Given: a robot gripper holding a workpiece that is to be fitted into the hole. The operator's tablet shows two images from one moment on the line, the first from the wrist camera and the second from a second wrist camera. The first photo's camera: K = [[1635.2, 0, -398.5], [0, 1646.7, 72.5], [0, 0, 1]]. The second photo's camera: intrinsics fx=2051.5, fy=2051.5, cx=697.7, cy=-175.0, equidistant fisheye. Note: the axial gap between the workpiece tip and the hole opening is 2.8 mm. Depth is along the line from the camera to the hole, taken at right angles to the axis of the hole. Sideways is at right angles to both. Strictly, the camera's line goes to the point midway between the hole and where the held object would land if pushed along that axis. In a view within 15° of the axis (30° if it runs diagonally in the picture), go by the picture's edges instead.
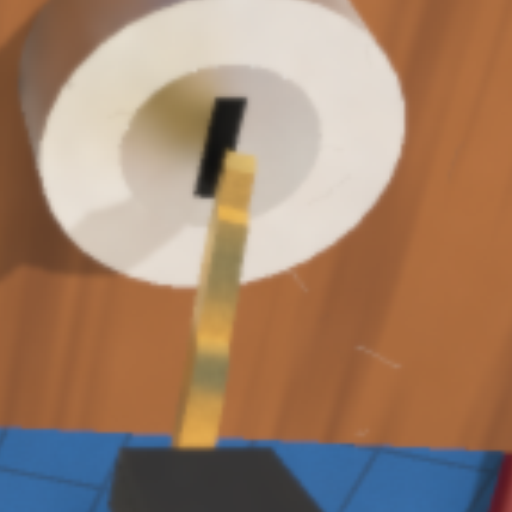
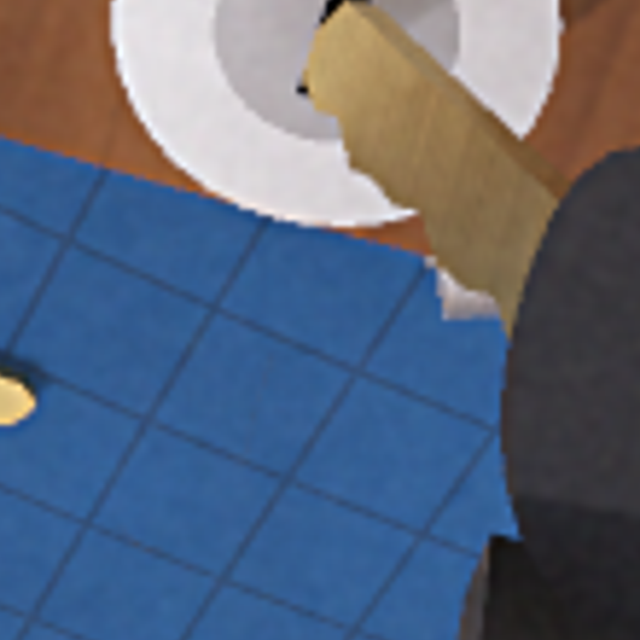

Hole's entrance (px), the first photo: (219, 148)
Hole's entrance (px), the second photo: (336, 34)
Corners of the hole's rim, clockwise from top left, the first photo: (215, 96), (247, 97), (224, 197), (192, 196)
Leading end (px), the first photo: (237, 165)
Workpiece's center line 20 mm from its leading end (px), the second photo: (457, 195)
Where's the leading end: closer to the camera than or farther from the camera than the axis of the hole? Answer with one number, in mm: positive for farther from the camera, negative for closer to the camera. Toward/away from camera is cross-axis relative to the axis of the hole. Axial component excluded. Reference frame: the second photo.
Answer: 0.1
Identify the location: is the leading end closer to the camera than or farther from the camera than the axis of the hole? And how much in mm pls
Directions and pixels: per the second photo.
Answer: 0.1 mm farther
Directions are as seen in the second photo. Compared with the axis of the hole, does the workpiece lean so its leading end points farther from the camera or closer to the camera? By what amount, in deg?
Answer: 6 deg farther
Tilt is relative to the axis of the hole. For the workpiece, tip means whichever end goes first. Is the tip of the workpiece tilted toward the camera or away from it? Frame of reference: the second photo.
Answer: away
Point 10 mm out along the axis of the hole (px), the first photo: (255, 226)
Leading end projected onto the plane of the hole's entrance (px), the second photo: (325, 35)
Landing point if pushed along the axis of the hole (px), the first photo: (228, 145)
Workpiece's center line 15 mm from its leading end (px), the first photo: (214, 314)
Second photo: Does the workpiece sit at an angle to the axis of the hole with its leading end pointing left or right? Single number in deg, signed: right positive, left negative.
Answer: -20
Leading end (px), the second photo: (324, 57)
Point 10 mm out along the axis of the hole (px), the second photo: (333, 114)
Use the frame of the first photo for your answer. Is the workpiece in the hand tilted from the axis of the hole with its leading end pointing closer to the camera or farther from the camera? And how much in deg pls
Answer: 1 deg closer
